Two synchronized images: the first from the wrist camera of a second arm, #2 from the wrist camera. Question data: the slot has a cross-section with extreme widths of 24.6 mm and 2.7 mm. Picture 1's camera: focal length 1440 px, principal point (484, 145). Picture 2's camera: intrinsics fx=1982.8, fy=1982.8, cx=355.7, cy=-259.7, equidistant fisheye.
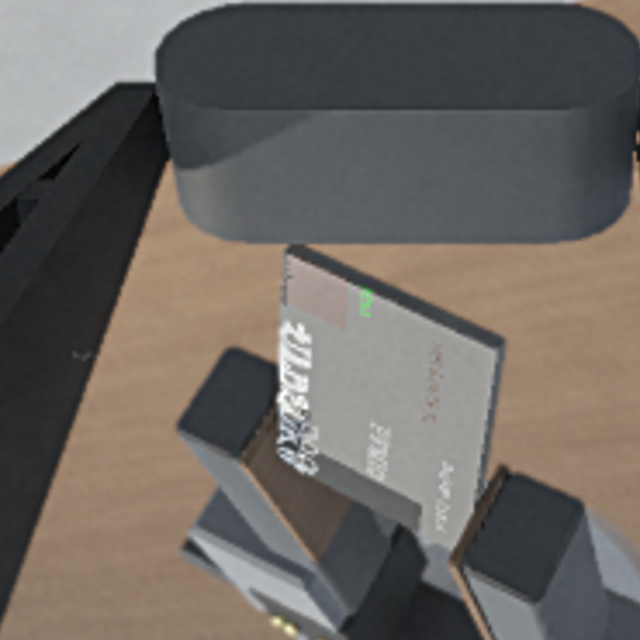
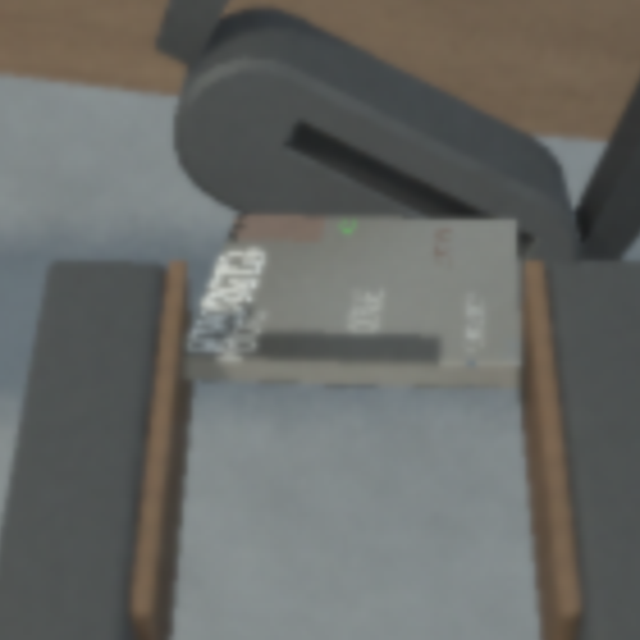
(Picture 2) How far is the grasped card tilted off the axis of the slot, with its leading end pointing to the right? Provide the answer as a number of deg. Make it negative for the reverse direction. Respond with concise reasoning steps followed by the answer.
Leading end at (375, 228)
30 mm back along its center line: (353, 362)
If it were straight, that would be at (379, 396)
The difference has a component of 24.5 px to the left
At about 13.96 px/mm, that's 24.5 / 13.96 = 1.8 mm
Its rear end leans asin(1.8 / 30) = 3° that way, so its leading end points to the right
So: 3

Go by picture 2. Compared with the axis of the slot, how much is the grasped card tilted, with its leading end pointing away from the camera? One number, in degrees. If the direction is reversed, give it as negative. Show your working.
If it were straight, the grasped card would be seen about 24° from end-on
It's seen about 19° from end-on
Its rear end leans 24 - 19 = 5° nearer to the camera, so its leading end points further from the camera
So: 5

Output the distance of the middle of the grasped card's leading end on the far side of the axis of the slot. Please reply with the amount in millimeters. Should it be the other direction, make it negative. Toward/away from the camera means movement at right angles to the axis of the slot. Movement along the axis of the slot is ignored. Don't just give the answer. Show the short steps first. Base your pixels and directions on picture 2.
Picture 2: leading end at (375, 228), slot at (412, 195)
Picture 1: leading end at (392, 292), slot at (430, 207)
Let g be the gap along the axis, d the offset away from picture 2's camera, and s the offset to the right in picture 2
s ≈ -3.4 mm
In picture 2 it looks 2.6 mm out along the axis: 0.4 g + 0.92 d + 0.02 s = 2.6
In picture 1 it looks 8.0 mm out along the axis: 0.73 g - 0.57 d + 0.39 s = 8.0
Solving: g = 11.2 mm, d = -2.0 mm
So: -2.0

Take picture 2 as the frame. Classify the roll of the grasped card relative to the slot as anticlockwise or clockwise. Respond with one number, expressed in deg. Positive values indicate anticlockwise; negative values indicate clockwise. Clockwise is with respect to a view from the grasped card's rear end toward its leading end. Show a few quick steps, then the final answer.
Across its leading end, its midline runs from (236, 224) to (515, 230)
Matched to the slot, that would run from (253, 161) to (496, 292)
So it's rolled about 29° anticlockwise
So: 29
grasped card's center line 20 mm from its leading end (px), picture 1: (380, 430)
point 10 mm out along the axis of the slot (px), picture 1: (432, 283)
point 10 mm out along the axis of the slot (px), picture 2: (415, 240)
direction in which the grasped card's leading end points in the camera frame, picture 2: [0.06, -0.09, 0.99]
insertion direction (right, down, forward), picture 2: [0.00, -0.17, 0.98]
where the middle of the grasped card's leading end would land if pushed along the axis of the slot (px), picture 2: (374, 178)
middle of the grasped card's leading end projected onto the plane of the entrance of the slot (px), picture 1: (386, 206)
